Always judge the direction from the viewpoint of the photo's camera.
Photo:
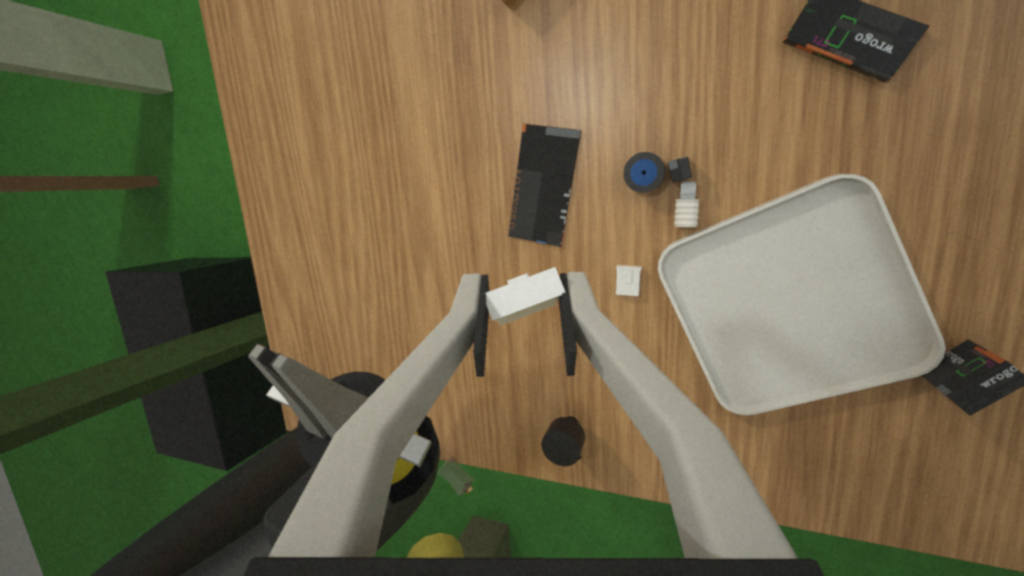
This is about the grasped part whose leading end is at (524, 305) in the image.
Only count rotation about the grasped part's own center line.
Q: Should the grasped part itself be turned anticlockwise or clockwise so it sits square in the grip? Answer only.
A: clockwise
